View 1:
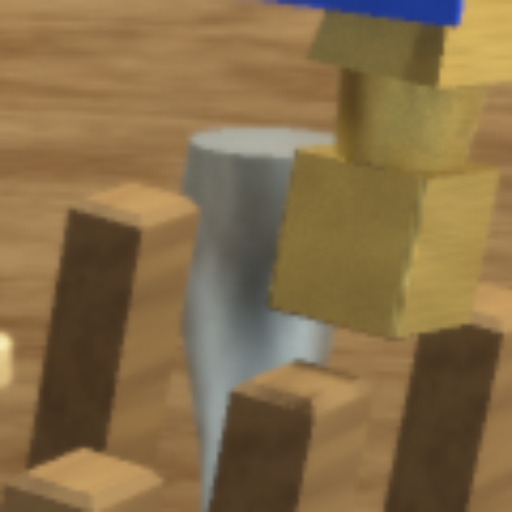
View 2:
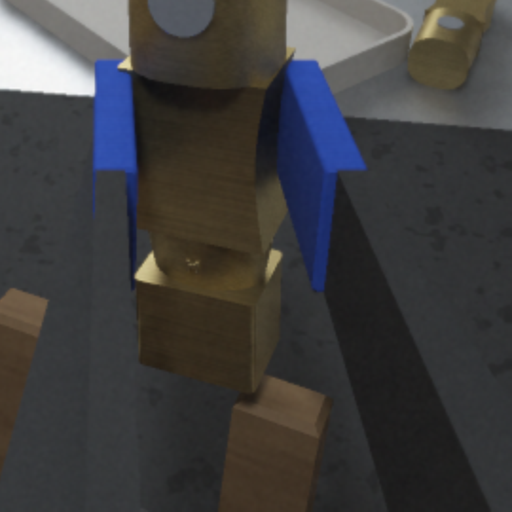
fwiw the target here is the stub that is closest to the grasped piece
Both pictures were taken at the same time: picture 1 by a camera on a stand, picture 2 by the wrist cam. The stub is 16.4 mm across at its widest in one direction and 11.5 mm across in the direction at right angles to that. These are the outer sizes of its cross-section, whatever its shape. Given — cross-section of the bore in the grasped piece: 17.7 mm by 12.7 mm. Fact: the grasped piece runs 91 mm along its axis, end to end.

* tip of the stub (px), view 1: [305, 378]
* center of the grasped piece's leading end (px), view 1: [368, 316]
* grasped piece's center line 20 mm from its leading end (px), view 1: [399, 154]
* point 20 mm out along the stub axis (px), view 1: [335, 218]
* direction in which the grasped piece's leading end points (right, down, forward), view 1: [-0.14, 0.94, 0.33]
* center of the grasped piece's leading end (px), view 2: [209, 350]
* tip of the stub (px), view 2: [284, 397]
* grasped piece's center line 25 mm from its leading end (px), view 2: [209, 239]
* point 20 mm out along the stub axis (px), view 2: [298, 310]
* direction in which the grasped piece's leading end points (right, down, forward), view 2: [0.05, 0.92, 0.39]
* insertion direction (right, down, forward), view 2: [-0.06, 0.92, 0.40]
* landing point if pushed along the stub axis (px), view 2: [207, 370]
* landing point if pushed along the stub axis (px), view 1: [360, 355]
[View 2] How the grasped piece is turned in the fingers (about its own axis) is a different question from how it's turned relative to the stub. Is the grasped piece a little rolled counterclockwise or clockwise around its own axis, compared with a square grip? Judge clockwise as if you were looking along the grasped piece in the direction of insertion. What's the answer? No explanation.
clockwise
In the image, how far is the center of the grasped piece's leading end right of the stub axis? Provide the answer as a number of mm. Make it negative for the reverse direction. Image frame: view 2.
-15.1
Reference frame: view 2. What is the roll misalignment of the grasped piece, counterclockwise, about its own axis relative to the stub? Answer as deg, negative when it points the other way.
0
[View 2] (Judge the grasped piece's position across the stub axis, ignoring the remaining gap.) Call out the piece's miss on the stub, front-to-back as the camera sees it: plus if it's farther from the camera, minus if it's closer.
+3.1 mm
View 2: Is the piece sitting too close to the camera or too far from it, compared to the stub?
Too far
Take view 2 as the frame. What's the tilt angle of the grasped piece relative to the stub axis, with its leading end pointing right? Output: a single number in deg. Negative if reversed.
+6
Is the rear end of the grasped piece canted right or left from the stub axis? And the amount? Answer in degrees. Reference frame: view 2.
6° left
